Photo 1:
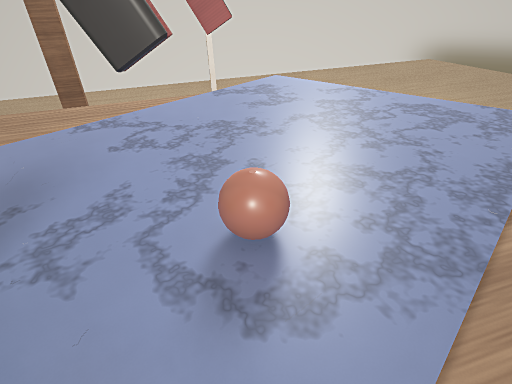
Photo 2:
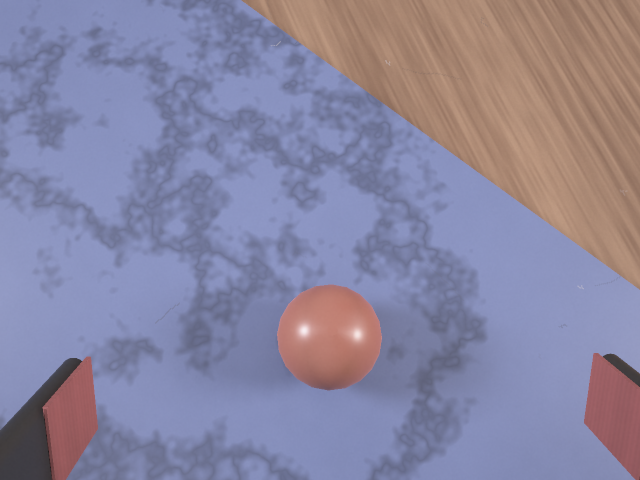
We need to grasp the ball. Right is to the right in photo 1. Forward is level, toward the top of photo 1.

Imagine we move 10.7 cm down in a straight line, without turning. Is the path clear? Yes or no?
No
